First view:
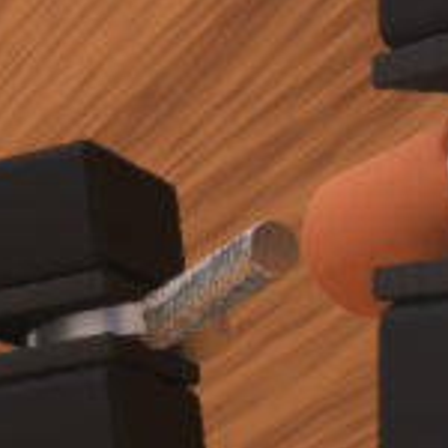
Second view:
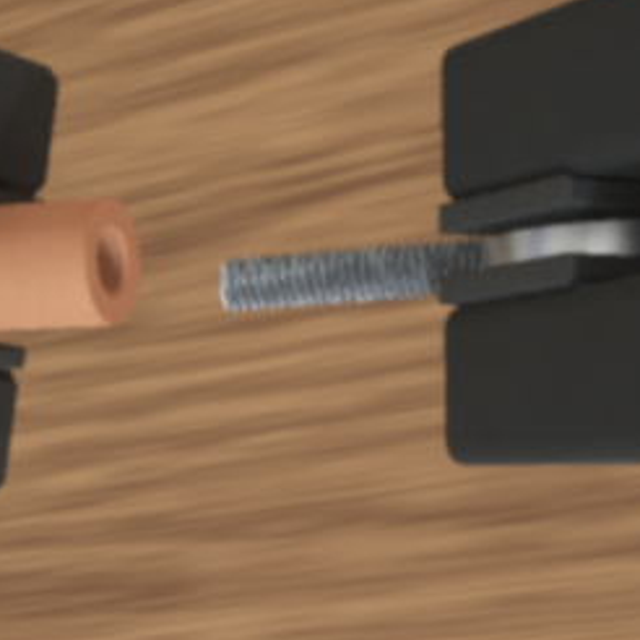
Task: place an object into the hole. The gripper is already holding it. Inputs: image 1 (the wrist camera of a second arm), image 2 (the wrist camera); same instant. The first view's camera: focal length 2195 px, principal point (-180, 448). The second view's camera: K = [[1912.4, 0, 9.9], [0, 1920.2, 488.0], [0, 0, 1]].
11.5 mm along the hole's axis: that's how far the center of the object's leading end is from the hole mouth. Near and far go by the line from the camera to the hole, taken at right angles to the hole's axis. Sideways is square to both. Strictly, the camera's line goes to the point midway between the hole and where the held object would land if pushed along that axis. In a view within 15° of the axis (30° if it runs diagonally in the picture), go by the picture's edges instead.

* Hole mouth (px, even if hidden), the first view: (367, 244)
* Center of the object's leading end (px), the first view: (274, 247)
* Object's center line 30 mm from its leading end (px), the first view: (135, 336)
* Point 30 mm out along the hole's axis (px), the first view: (176, 329)
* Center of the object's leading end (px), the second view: (227, 284)
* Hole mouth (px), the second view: (112, 261)
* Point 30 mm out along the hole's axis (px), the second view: (437, 240)
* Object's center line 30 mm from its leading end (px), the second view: (582, 257)
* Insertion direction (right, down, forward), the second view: [-0.87, 0.00, 0.49]
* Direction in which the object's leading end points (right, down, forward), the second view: [-0.92, 0.03, 0.40]
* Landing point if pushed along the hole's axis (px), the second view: (108, 291)
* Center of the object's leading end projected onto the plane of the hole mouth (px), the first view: (353, 209)
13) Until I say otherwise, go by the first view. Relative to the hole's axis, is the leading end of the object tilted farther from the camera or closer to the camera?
Closer
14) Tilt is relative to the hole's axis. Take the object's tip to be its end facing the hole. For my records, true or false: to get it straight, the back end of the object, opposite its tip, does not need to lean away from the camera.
True
